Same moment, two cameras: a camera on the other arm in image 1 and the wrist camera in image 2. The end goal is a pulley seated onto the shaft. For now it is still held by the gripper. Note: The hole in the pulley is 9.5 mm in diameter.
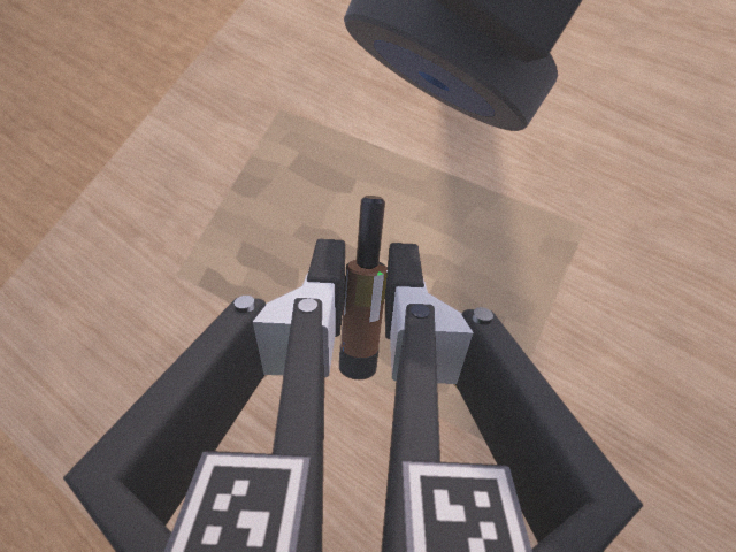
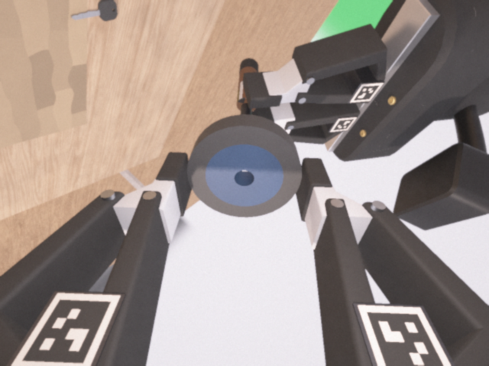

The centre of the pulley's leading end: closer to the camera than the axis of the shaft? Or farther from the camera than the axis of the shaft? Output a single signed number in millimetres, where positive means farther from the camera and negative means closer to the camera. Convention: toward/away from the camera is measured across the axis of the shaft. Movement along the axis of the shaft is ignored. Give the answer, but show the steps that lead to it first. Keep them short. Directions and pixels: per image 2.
Image 2: leading end at (244, 163), shaft at (244, 131)
Image 1: leading end at (433, 81), shaft at (373, 197)
Let g be the gap along the axis, d the offset away from image 2's camera, and s the offset to the right in image 2
s ≈ 1.4 mm
In image 2 it looks 16.1 mm out along the axis: 0.76 g + 0.64 d = 16.1
In image 1 it looks 13.1 mm across the axis (right is positive): -1.0 d + 0.08 s = 13.1
Solving: g = 32.1 mm, d = -13.0 mm
Answer: -13.0
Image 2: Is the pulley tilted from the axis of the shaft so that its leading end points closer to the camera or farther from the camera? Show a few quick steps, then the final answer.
If it were straight, the pulley would be seen about 57° from end-on
It's seen about 34° from end-on
Its tail end leans 57 - 34 = 23° closer to the camera, so its leading end points farther from the camera
Answer: farther
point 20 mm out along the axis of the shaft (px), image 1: (380, 125)
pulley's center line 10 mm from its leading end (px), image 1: (454, 42)
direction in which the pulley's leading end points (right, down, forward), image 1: [-0.47, 0.81, 0.34]
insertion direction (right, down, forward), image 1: [-0.09, 0.92, 0.39]
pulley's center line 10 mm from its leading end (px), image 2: (244, 175)
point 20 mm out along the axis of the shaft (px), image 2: (242, 158)
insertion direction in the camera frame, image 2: [0.06, -0.88, 0.47]
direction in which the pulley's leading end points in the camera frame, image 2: [0.02, -0.63, 0.78]
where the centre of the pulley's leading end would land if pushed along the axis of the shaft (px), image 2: (247, 117)
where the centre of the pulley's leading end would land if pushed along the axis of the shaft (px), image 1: (416, 201)
